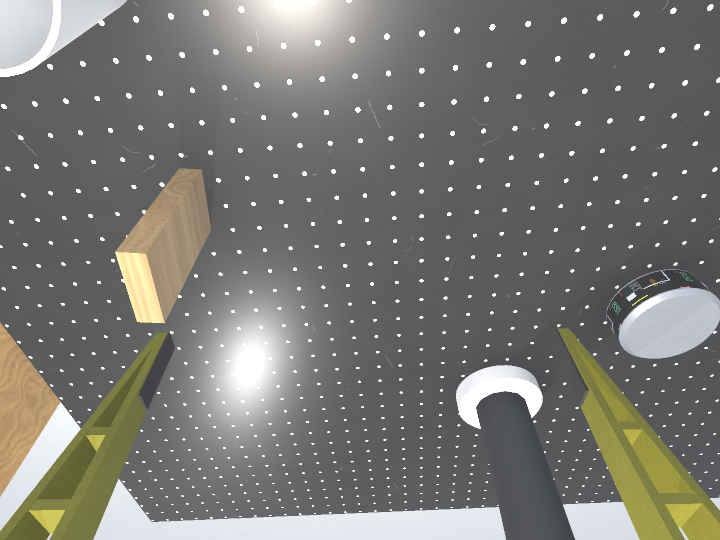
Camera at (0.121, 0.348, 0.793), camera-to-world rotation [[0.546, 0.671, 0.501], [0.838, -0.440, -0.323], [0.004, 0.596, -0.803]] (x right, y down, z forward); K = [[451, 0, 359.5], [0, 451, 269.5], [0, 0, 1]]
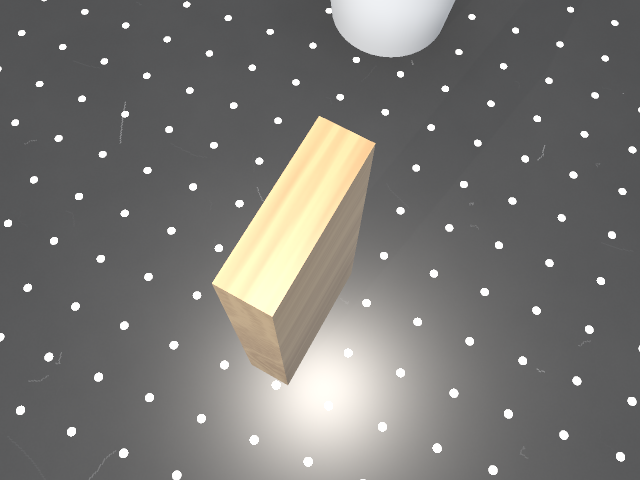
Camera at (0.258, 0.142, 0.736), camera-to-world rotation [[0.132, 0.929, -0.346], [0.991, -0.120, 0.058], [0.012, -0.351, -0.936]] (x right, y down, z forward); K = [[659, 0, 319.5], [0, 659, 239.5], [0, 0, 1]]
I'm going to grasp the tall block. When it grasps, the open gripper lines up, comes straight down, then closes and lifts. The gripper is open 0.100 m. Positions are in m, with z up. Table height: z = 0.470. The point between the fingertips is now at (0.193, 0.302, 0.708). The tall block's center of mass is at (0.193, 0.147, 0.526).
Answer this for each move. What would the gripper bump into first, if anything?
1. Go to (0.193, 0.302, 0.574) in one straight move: Nothing
